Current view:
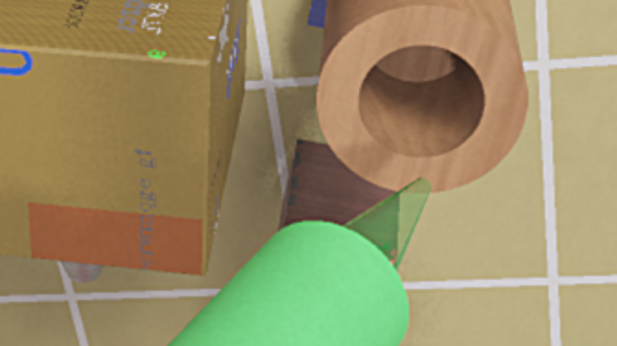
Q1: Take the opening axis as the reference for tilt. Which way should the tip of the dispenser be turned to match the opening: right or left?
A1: Left
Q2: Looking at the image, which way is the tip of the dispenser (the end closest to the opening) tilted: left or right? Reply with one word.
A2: right
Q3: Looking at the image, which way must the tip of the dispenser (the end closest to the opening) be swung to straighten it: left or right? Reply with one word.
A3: left
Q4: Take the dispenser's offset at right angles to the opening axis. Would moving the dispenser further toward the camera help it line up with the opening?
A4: No
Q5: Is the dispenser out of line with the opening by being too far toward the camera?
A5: Yes
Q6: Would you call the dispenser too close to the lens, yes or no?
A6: Yes
